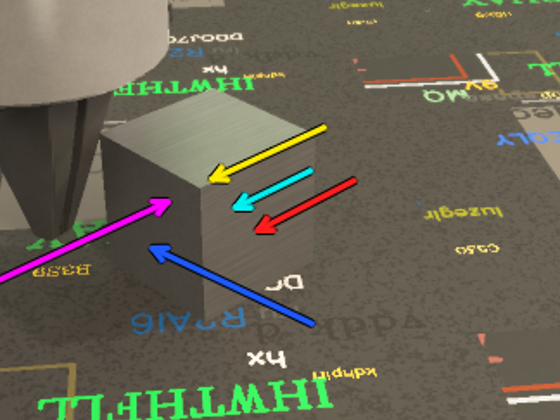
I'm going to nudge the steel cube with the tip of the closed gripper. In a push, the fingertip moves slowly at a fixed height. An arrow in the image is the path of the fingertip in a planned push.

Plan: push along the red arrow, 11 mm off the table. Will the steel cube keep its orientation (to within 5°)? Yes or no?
No
